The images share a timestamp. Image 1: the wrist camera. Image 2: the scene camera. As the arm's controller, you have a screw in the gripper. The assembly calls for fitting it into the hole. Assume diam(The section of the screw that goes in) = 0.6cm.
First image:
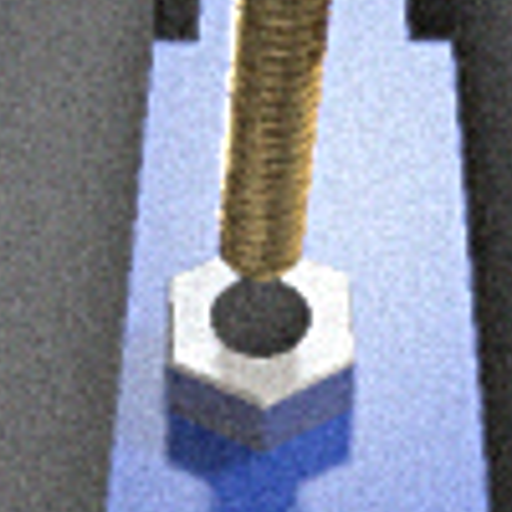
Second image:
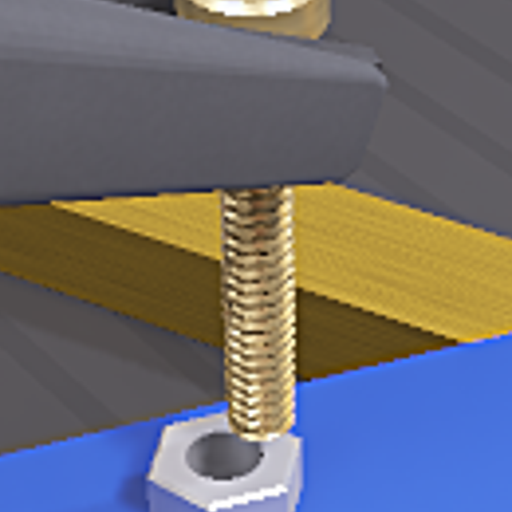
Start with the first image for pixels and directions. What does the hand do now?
Tilt the screw's rear end 3° left, pivoting on its bottom. Shift the screw 3.4 mm towards the camera. Then slide it straight in.
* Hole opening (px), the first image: (260, 316)
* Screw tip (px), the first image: (260, 248)
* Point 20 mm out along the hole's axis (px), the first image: (263, 113)
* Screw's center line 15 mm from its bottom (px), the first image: (274, 96)
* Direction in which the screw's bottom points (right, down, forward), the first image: [-0.06, 0.70, 0.71]
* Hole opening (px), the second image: (224, 455)
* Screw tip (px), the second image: (260, 421)
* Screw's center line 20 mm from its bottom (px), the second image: (256, 233)
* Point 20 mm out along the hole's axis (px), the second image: (214, 263)
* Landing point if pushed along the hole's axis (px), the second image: (261, 446)
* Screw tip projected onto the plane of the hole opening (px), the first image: (259, 275)

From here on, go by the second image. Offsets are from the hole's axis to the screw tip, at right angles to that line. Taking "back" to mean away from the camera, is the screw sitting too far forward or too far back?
too far back

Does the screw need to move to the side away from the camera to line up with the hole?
No
